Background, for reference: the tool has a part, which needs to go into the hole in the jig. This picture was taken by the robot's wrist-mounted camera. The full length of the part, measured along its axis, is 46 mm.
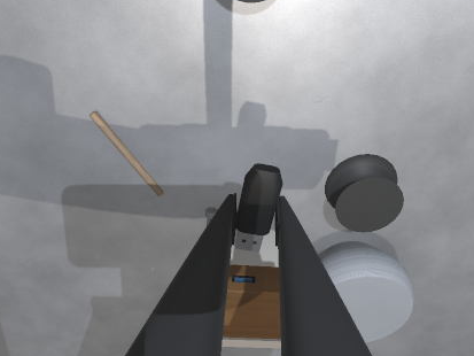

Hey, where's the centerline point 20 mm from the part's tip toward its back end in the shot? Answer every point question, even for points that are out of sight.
(255, 215)
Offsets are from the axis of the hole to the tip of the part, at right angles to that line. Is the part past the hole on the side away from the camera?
No
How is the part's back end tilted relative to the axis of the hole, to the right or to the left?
right
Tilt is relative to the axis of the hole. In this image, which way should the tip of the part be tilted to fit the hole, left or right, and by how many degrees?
Right, 6 degrees
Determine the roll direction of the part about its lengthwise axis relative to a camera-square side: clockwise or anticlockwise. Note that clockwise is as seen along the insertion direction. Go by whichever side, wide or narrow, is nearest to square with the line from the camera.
anticlockwise
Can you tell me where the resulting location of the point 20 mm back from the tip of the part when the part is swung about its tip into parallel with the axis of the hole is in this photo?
(250, 215)
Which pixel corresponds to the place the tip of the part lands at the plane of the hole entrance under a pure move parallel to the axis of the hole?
(243, 284)
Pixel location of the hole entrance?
(243, 279)
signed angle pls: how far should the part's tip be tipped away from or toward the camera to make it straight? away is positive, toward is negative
+2°
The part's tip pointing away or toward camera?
toward
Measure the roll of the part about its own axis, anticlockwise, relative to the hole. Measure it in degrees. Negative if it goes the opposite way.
-2
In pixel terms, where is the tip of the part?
(247, 247)
